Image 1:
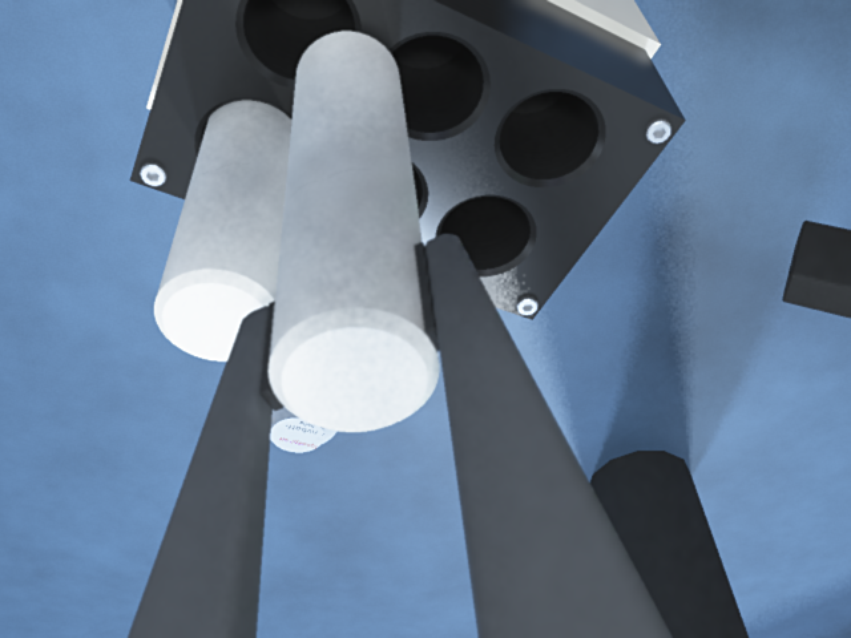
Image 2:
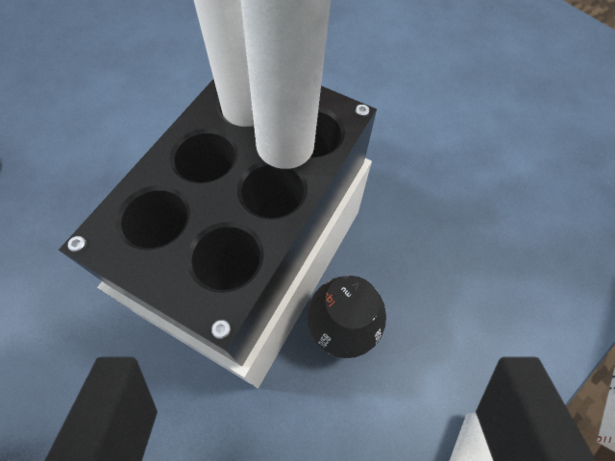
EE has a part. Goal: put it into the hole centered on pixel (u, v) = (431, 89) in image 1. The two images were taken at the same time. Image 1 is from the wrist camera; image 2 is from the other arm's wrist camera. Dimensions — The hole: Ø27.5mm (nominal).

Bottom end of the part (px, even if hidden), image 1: (348, 79)
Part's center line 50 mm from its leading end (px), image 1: (350, 179)
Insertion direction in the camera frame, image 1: [-0.05, -0.68, 0.74]
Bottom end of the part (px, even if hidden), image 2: (285, 146)
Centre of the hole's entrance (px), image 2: (272, 188)
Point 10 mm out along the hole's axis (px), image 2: (270, 175)
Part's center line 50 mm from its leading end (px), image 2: (285, 59)
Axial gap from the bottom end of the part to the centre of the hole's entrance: 1.7 mm
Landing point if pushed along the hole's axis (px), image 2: (285, 149)
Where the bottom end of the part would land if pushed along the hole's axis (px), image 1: (348, 76)
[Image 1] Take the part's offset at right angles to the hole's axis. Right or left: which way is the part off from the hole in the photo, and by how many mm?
Left, 21.4 mm
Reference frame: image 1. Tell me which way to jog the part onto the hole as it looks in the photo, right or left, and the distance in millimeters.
Right, 21.4 millimeters
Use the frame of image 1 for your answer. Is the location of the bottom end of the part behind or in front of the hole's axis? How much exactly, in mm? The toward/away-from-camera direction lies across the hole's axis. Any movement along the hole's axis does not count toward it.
In front, 4.2 mm
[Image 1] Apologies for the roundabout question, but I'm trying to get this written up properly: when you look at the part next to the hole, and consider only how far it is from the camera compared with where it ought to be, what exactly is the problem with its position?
It's too close to the camera
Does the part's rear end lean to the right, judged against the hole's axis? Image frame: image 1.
Yes
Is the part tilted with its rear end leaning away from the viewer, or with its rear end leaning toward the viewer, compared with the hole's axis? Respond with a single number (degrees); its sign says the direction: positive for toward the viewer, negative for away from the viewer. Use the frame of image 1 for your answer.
2
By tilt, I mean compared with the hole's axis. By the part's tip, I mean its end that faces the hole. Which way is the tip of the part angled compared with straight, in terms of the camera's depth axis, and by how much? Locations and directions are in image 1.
Away from the camera, 2°
